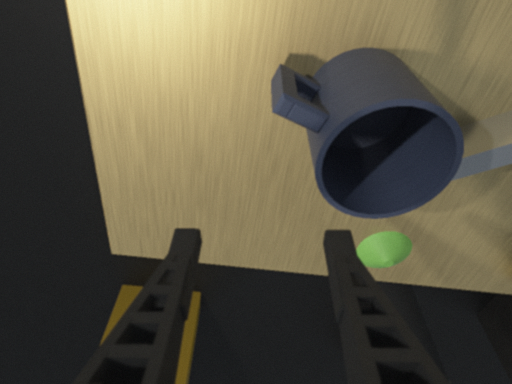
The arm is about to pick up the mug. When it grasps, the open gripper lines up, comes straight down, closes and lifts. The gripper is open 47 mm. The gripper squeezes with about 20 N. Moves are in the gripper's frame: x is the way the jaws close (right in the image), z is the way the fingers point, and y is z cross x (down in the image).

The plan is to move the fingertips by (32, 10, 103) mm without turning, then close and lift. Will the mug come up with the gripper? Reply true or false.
true

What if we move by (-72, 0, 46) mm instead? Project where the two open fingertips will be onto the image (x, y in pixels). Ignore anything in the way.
(69, 167) and (164, 167)

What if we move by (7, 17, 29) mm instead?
(227, 216) and (326, 217)
